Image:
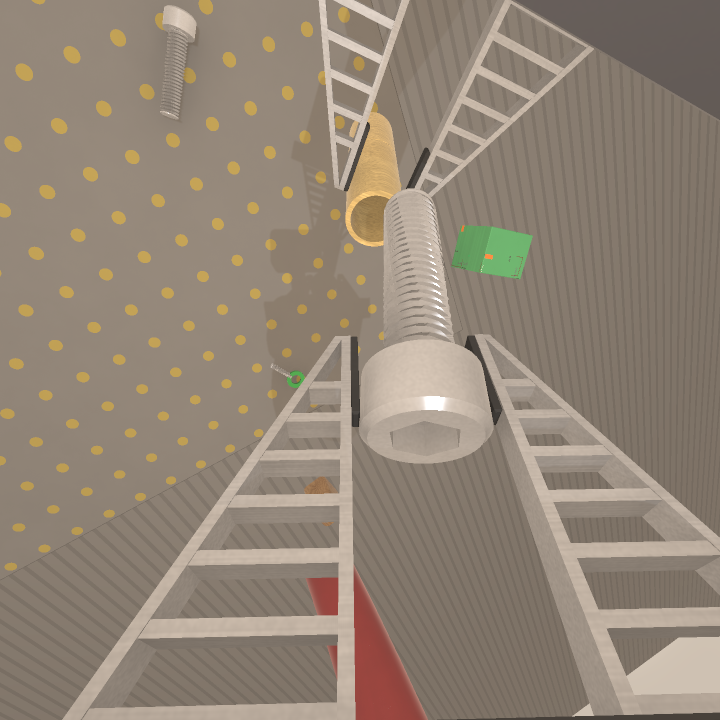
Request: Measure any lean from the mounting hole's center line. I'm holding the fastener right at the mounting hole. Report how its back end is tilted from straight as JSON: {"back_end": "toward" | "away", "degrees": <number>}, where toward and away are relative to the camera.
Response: {"back_end": "away", "degrees": 2.9}

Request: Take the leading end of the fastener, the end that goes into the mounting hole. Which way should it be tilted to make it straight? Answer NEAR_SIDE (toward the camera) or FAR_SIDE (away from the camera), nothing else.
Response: FAR_SIDE

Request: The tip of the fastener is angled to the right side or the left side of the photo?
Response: It is angled to the right side.

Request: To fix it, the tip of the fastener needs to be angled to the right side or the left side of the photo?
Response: It needs to be angled to the left side.

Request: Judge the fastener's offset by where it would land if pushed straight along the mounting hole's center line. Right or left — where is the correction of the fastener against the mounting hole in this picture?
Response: Left

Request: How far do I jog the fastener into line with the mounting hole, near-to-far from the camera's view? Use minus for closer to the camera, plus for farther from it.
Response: +8 mm

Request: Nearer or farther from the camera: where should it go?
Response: farther

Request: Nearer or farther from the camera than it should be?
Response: nearer
